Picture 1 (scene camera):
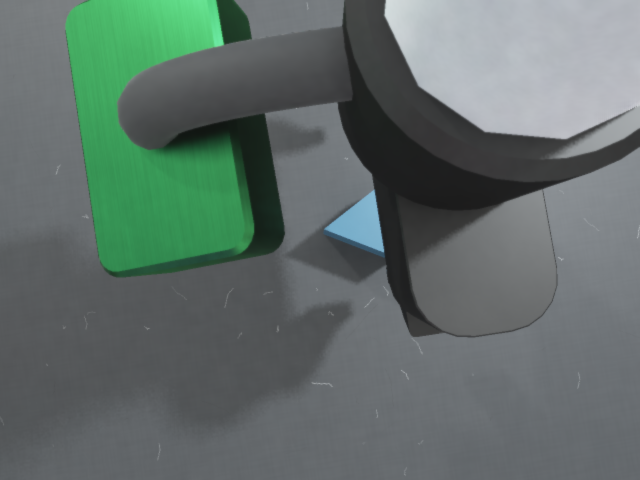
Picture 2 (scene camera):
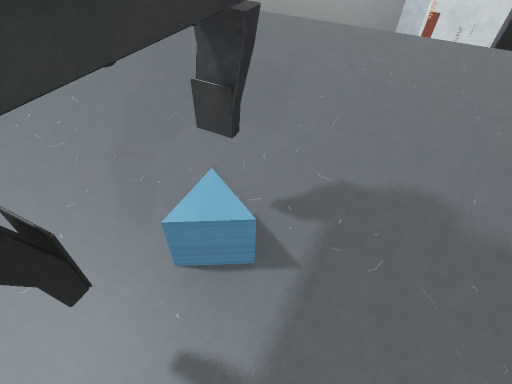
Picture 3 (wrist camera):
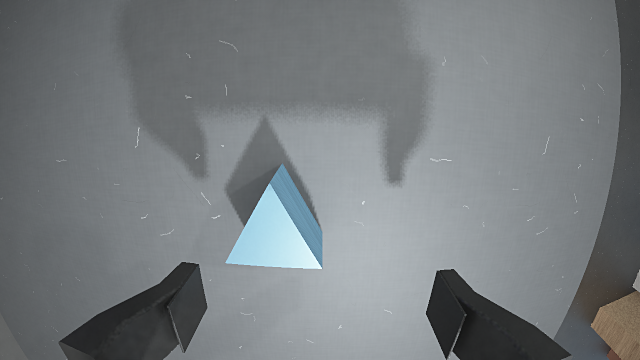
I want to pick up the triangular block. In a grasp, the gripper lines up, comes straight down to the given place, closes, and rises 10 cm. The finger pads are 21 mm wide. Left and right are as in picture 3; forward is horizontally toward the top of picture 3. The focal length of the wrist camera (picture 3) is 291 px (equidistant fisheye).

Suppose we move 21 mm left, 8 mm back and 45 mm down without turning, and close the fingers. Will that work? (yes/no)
yes

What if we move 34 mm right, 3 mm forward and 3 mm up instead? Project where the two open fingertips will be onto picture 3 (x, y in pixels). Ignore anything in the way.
[288, 290] and [507, 280]

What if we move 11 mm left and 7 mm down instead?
[185, 274] and [399, 284]

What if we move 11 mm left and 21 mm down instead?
[198, 258] and [393, 266]

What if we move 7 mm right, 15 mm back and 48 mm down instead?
[250, 259] and [411, 262]

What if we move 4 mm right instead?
[212, 287] and [439, 292]

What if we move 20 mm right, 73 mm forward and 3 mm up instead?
[232, 85] and [508, 102]
